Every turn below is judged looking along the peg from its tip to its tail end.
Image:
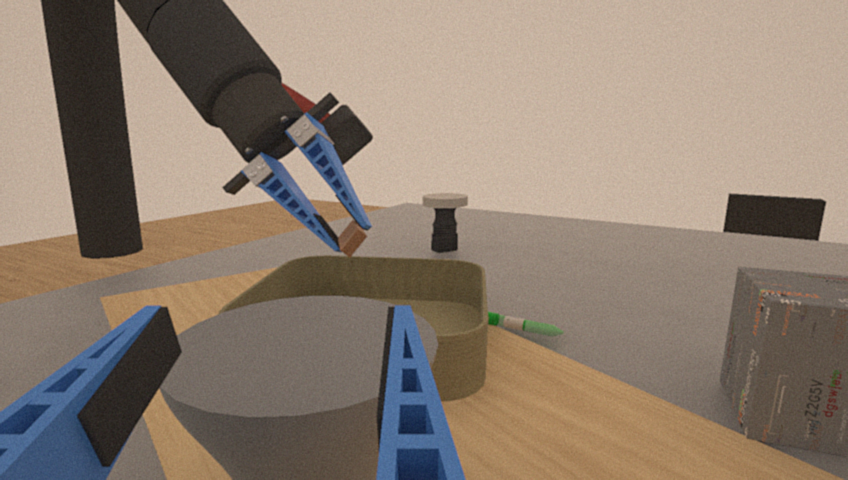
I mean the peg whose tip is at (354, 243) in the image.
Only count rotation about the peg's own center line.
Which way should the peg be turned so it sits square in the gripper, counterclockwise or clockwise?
clockwise

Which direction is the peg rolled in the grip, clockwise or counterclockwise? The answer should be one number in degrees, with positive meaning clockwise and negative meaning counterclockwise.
-9

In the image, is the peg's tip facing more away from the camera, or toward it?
toward
